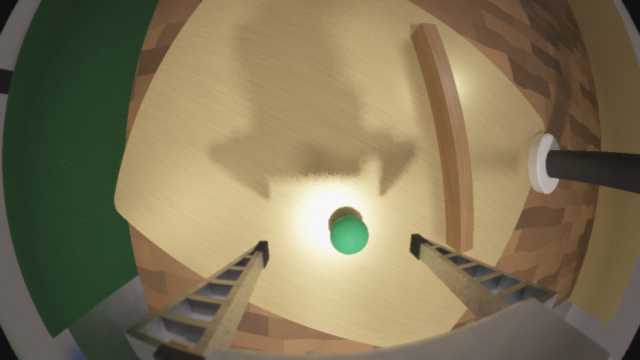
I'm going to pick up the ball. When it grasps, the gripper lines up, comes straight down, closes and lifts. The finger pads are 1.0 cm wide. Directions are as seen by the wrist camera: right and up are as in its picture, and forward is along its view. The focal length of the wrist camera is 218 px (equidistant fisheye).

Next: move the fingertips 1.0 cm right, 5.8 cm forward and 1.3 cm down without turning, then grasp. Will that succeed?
Yes

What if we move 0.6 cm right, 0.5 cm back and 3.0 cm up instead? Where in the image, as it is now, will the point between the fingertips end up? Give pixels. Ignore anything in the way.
[353, 202]

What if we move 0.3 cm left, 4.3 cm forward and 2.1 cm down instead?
[332, 256]

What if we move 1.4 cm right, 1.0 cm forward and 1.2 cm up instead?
[360, 227]

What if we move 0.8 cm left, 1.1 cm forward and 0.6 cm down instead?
[328, 251]
